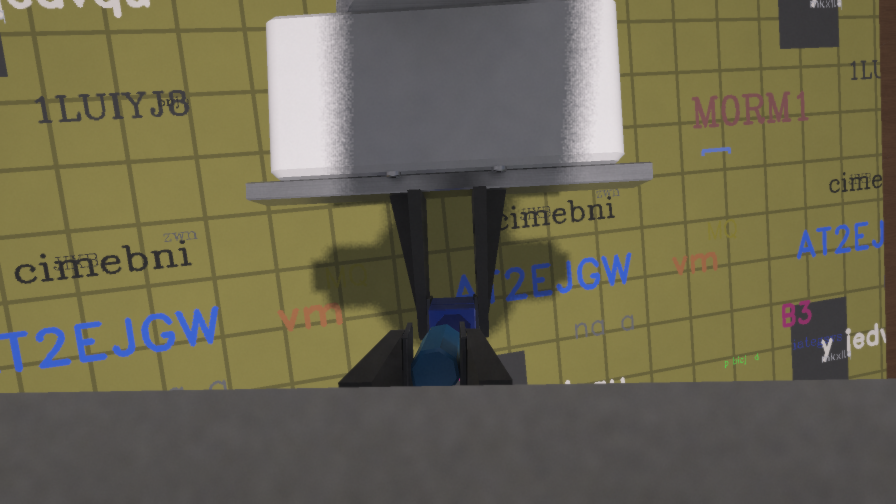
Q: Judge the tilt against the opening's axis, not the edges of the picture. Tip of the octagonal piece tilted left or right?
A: Right

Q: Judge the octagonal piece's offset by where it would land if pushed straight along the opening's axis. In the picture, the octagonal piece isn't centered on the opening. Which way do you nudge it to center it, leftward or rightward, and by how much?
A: Rightward, 2.5 mm

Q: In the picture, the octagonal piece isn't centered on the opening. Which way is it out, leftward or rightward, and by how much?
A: Leftward, 2.5 mm

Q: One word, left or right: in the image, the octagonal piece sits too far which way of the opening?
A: left
